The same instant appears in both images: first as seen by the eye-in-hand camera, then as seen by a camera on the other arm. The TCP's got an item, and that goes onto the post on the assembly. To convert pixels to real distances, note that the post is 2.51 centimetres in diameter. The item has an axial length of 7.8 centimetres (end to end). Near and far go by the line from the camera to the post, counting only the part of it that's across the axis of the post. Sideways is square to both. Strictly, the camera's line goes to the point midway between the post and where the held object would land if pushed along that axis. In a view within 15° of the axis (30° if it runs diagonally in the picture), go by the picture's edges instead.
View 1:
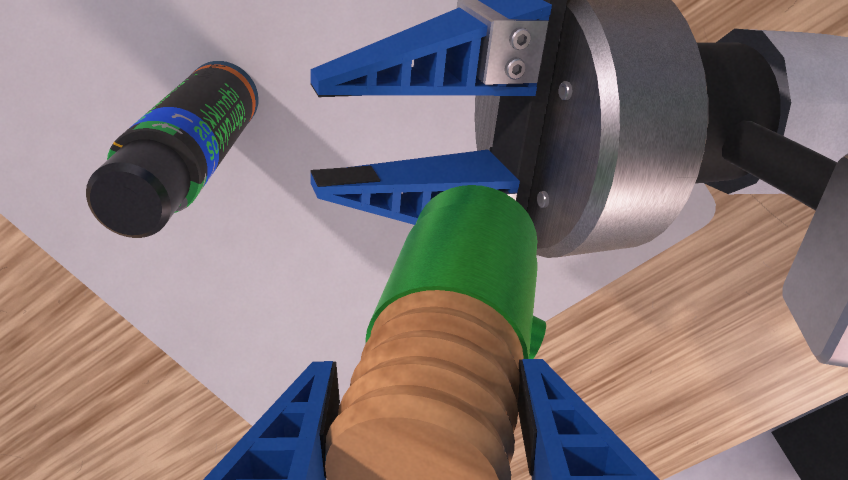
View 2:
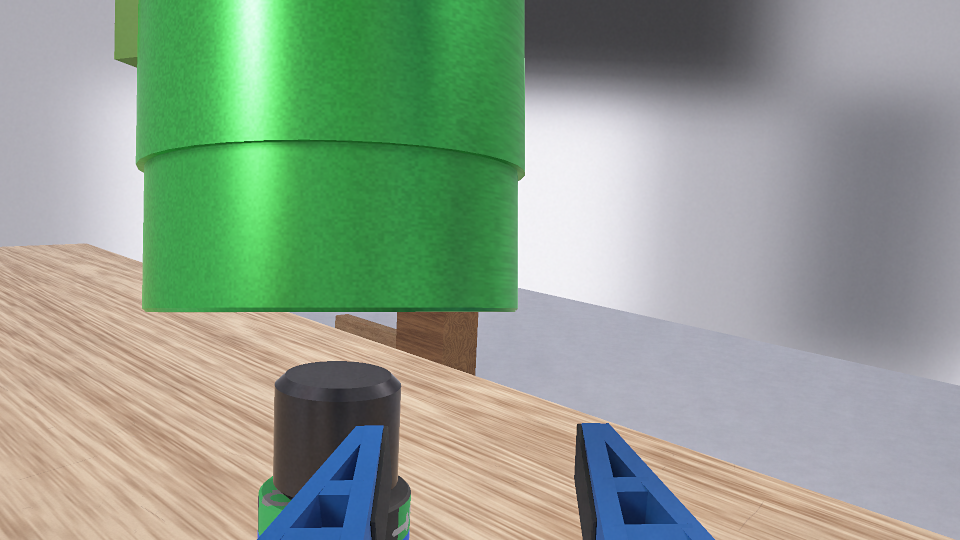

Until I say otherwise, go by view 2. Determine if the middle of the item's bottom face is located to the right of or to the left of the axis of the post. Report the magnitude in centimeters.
Left, 0.05 cm
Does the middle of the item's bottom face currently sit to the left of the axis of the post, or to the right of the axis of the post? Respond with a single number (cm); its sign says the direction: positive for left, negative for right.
0.05
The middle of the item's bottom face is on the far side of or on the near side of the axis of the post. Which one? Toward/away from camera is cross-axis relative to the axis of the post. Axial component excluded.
Near side
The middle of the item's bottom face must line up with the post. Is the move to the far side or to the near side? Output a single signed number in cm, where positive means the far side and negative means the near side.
10.22
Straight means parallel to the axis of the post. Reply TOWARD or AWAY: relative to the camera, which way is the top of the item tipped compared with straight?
AWAY
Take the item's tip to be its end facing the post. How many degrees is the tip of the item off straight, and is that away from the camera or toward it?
11°, toward the camera
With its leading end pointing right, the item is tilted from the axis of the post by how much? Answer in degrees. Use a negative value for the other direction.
1
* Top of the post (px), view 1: (126, 204)
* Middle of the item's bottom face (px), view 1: (475, 240)
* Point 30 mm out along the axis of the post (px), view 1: (82, 252)
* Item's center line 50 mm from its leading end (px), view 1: (441, 368)
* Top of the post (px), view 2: (338, 374)
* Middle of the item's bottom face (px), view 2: (336, 312)
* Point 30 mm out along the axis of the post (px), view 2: (342, 225)
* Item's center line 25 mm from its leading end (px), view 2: (337, 24)
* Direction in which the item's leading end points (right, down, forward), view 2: [0.00, 1.00, -0.05]
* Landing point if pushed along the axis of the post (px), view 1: (467, 188)
